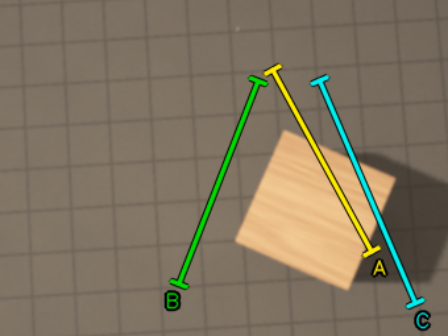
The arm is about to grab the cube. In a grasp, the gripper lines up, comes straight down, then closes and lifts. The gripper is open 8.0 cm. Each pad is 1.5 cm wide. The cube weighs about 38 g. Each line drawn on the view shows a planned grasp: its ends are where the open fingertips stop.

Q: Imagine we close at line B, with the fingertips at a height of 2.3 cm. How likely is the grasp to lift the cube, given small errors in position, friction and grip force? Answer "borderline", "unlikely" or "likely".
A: unlikely
